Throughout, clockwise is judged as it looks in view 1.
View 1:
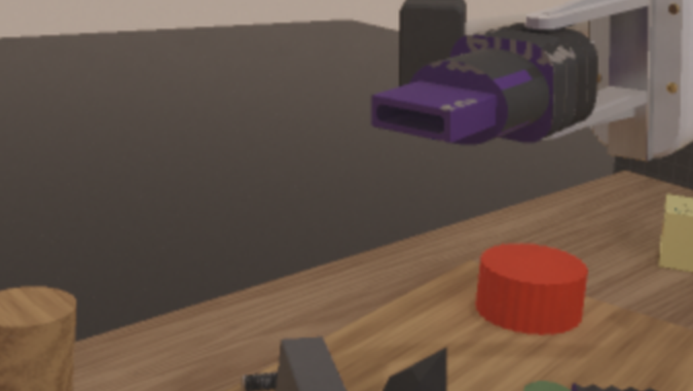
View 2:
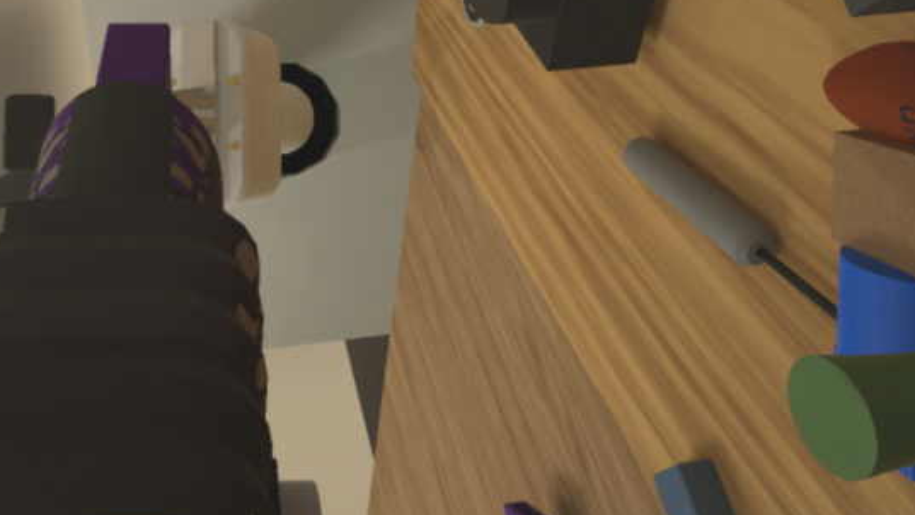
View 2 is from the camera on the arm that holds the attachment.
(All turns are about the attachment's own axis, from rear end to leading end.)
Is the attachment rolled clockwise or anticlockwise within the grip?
clockwise
